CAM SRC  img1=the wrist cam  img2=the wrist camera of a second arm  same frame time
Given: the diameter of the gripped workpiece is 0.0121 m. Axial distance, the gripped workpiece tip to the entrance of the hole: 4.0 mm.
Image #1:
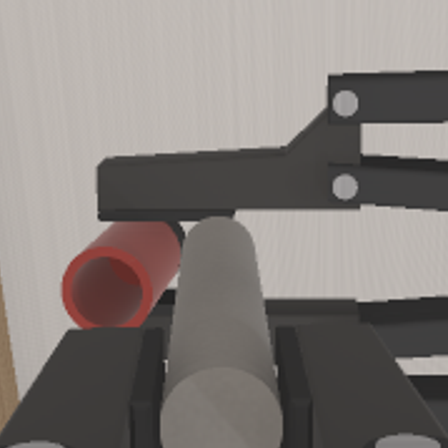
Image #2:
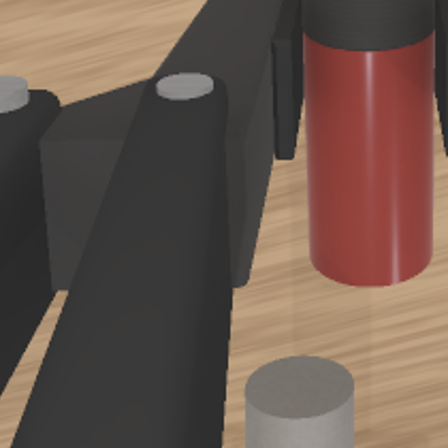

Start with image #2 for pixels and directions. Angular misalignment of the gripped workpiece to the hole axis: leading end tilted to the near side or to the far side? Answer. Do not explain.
Far side
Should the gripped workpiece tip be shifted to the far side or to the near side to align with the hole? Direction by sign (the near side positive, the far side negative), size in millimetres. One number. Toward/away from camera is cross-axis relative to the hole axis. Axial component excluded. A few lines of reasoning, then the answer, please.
Image #2: leading end at [299, 385], hole at [371, 249]
Image #1: leading end at [218, 252], hole at [106, 292]
Let g be the gap along the axis, d the offset away from image #2's camera, and s the offset to the right in image #2
s ≈ -8.8 mm
In image #2 it looks 14.3 mm out along the axis: 0.84 g - 0.54 d - 0.02 s = 14.3
In image #1 it looks -17.0 mm out along the axis: 0.33 g + 0.6 d + 0.73 s = -17.0
Solving: g = 4.1 mm, d = -19.9 mm
=> -19.9
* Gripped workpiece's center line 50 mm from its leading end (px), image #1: [219, 333]
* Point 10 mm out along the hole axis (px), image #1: [93, 307]
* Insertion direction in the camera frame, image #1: [0.10, -0.24, 0.97]
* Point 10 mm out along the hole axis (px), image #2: [371, 316]
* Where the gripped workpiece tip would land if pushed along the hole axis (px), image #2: [298, 354]
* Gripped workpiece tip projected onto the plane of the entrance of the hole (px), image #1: [221, 247]
